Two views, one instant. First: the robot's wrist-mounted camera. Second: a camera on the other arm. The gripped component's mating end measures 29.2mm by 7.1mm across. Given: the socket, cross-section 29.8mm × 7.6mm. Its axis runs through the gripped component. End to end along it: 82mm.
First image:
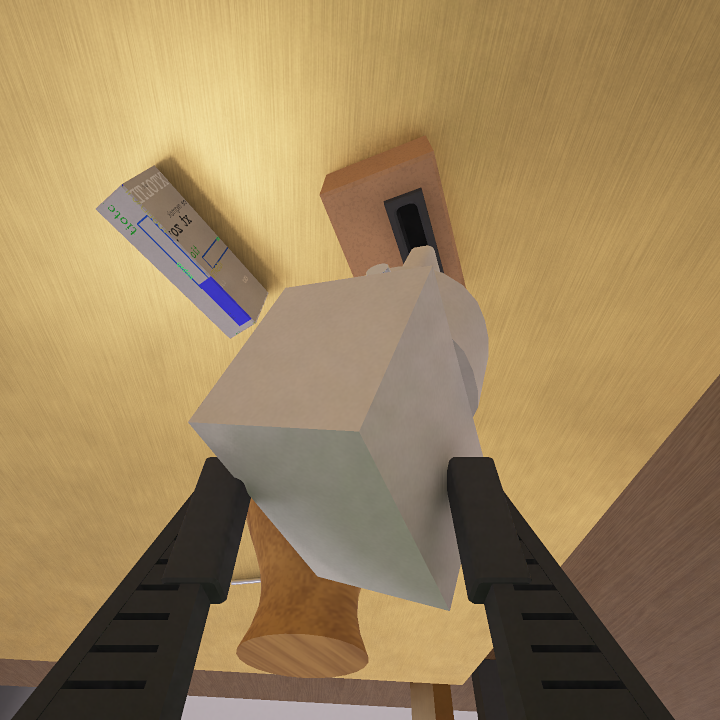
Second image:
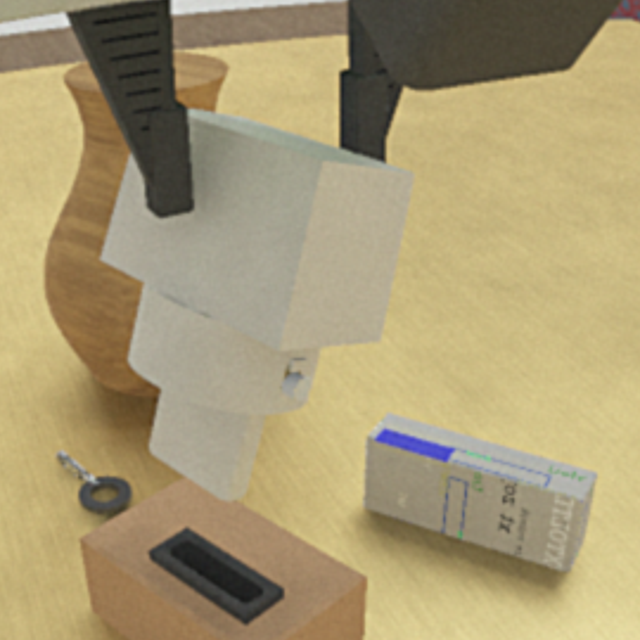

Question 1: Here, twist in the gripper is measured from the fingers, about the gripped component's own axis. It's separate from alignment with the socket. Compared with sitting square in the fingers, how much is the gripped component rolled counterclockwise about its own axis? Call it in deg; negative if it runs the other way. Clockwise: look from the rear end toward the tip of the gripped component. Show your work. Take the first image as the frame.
Across its tip, its midline runs from (422, 288) to (443, 285)
Square in the fingers, that would run from (422, 284) to (443, 288)
So it's rolled about 21° counterclockwise
So: 21

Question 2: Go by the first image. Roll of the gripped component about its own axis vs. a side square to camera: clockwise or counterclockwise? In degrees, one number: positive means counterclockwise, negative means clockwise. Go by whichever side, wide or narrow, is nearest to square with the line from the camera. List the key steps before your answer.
Across its tip, its midline runs from (422, 288) to (443, 285)
Square to the camera, that would run from (423, 282) to (443, 290)
So it's rolled about 33° counterclockwise
So: 33

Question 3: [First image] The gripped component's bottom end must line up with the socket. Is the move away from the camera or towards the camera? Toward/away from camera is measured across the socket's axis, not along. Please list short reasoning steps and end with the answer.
The first image: tip at (433, 286), socket at (416, 244)
The second image: tip at (195, 473), socket at (214, 568)
Let g be the gap along the axis, d the offset away from the first image's camera, and s the offset to the right in the first image
s ≈ 2.3 mm
In the first image it looks 13.9 mm out along the axis: 0.39 g + 0.92 d - 0.02 s = 13.9
In the second image it looks 22.7 mm out along the axis: 0.75 g + 0.52 d - 0.41 s = 22.7
Solving: g = 29.8 mm, d = 2.5 mm
So: Towards

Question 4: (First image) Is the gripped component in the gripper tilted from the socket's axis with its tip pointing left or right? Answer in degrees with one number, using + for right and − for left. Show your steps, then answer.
Tip at (433, 286)
50 mm back along its center line: (385, 399)
If it were straight, that would be at (458, 395)
The difference has a component of 73.3 px left
At about 4.44 px/mm, that's 73.3 / 4.44 = 16.5 mm
Its rear end leans asin(16.5 / 50) = 19° that way, so its tip points right
So: 19

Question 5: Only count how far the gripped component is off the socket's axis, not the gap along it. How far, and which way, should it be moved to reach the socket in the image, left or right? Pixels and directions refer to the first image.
2.3 mm left

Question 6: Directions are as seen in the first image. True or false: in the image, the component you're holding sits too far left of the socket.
False
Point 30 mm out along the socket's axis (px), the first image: (424, 282)
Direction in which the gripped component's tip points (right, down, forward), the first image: [0.34, -0.65, 0.68]
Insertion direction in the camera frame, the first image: [0.03, -0.62, 0.78]
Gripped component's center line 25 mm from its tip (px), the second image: (218, 377)
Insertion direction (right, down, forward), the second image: [0.00, 0.88, 0.48]
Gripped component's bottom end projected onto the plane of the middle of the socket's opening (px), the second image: (202, 568)
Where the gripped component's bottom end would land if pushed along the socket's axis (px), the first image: (423, 248)

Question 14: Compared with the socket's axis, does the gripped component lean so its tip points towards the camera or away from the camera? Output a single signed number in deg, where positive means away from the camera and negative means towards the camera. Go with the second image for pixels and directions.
-12

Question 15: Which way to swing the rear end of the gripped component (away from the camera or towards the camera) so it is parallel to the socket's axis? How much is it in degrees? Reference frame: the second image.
12 deg towards
